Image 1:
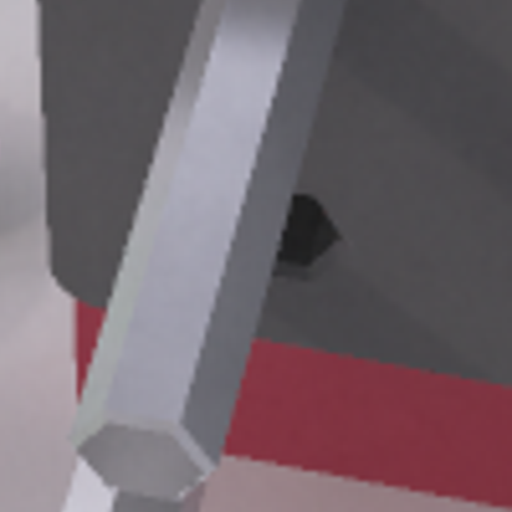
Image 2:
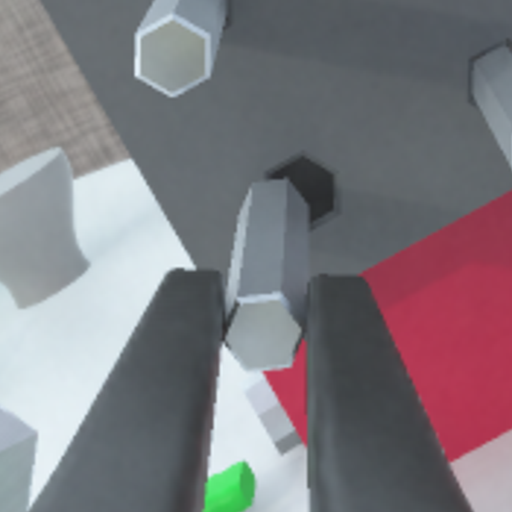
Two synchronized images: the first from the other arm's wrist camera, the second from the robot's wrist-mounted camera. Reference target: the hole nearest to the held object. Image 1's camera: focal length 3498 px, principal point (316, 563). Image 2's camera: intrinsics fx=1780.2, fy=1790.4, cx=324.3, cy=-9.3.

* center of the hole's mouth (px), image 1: (275, 233)
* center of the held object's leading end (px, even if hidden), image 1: (217, 224)
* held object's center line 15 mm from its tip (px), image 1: (166, 396)
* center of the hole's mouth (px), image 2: (302, 193)
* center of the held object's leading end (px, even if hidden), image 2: (274, 208)
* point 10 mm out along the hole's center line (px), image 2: (303, 214)
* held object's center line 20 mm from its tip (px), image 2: (270, 252)
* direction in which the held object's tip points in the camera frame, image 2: [-0.01, -0.12, 0.99]
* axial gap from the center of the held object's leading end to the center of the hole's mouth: 0.0002 m
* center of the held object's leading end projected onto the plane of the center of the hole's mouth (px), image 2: (274, 208)
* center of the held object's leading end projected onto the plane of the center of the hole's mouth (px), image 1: (217, 221)
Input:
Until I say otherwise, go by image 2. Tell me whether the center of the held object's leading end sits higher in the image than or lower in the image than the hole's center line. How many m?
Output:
0.0019 m lower
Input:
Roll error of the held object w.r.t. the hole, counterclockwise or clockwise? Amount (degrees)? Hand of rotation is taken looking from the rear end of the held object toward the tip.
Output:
22° clockwise
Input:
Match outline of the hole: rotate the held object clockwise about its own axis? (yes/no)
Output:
no
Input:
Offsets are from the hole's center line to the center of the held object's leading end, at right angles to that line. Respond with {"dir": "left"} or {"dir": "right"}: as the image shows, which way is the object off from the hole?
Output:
{"dir": "left"}
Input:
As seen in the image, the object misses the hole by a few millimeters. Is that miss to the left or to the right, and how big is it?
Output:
To the left, 3.5 mm
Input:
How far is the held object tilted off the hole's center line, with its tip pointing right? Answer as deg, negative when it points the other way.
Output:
+1
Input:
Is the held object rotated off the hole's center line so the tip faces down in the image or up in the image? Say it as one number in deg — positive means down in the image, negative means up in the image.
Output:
0
